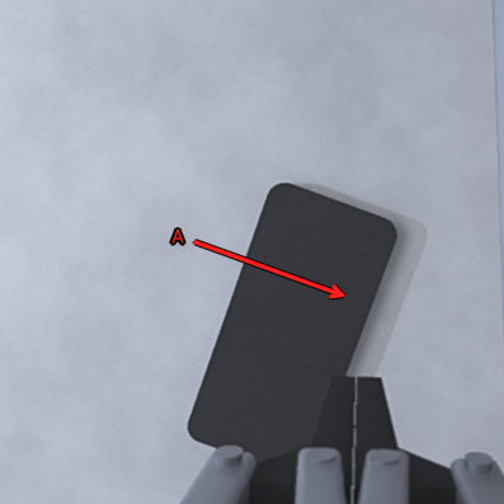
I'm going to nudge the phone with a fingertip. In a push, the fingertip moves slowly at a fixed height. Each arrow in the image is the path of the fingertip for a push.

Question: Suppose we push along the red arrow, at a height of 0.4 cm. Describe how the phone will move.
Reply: It slides, and turns clockwise by about 35° (seen from above).

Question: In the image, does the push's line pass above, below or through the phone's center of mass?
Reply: Above it

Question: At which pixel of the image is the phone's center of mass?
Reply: (291, 330)

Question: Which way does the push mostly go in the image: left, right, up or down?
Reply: right

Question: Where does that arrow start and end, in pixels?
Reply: From (195, 242) to (342, 295)
